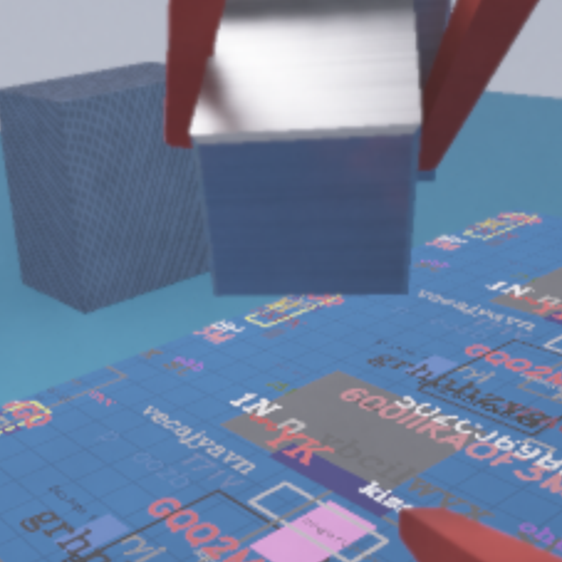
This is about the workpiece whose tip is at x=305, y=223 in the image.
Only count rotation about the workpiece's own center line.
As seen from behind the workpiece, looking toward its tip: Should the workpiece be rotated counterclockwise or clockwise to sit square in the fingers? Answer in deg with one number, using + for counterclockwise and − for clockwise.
16.3

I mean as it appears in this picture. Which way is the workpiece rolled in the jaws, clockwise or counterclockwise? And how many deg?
Counterclockwise, 16.3°

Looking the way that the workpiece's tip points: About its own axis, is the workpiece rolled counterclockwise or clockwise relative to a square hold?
Clockwise
